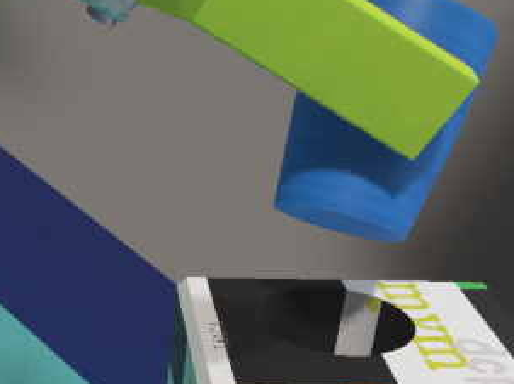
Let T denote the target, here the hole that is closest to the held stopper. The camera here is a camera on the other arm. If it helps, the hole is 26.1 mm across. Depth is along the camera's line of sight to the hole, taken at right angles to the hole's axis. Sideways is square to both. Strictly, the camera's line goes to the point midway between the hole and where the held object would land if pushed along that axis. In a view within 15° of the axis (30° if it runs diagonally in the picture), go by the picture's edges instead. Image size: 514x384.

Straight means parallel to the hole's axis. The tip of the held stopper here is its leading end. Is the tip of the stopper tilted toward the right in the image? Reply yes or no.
no
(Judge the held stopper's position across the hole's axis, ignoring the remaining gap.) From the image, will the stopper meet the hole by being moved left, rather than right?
No
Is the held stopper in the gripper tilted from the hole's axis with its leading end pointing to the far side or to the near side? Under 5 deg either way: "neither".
Near side
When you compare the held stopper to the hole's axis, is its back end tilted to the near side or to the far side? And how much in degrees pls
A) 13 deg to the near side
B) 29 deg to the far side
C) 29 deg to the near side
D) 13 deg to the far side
B
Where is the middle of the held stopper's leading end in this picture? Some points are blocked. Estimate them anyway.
[337, 222]
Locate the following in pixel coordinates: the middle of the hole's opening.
[334, 319]
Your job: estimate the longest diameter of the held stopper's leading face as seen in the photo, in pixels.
135 px
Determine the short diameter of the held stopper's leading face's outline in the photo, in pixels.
19 px
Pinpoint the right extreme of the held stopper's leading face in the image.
[404, 240]
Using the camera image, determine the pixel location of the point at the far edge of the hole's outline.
[339, 288]
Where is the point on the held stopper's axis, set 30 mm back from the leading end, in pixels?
[399, 43]
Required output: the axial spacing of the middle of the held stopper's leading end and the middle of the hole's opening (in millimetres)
16.6 mm
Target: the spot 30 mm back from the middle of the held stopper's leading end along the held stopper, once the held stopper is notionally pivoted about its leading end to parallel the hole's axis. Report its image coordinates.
[371, 33]
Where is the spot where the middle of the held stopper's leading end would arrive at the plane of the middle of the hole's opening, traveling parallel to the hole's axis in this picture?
[321, 313]
